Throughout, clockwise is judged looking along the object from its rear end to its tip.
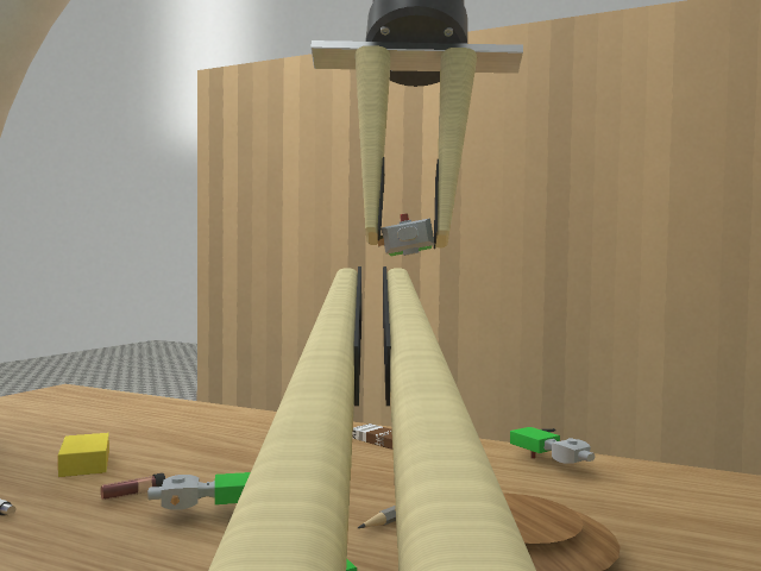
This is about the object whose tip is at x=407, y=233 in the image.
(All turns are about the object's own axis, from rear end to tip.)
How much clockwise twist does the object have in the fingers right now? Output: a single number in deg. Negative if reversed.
13

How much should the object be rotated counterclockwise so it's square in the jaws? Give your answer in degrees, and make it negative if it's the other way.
13
